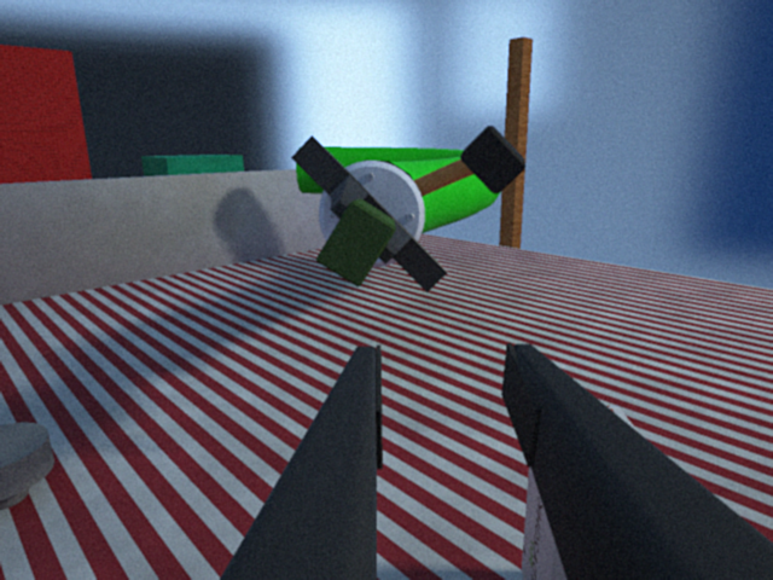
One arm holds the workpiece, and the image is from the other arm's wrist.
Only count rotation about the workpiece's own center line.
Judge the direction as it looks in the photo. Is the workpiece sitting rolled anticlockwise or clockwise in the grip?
anticlockwise

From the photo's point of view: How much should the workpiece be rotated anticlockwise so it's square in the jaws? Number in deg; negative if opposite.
-13
